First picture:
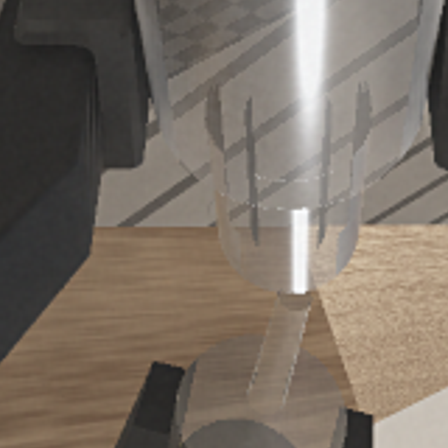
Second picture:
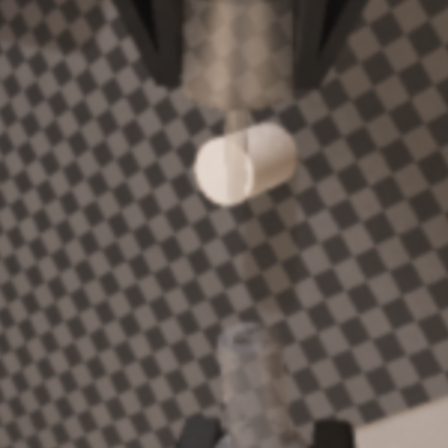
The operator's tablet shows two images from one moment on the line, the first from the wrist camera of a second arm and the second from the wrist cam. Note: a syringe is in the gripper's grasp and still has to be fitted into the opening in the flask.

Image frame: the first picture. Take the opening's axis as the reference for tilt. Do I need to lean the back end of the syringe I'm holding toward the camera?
No.
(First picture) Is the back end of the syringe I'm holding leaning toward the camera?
Yes.
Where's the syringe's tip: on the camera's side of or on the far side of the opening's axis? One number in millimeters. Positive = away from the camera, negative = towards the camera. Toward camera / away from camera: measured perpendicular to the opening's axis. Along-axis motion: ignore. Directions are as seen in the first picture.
3
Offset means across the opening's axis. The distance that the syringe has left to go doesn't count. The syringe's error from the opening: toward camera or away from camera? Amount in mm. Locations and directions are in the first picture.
Away from camera, 3 mm.
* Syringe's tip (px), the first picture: [295, 296]
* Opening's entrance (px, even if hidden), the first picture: [288, 225]
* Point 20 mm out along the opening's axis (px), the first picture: [288, 315]
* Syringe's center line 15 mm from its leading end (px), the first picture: [271, 378]
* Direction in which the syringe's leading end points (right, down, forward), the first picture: [0.14, -0.72, -0.68]
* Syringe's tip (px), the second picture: [235, 198]
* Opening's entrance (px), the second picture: [249, 337]
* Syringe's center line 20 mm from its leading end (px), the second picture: [237, 93]
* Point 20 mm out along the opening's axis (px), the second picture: [237, 228]
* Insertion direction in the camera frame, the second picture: [0.10, 0.97, 0.21]
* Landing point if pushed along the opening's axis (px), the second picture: [249, 327]
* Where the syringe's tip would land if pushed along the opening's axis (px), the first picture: [296, 186]
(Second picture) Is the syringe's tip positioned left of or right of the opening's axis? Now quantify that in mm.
0 mm
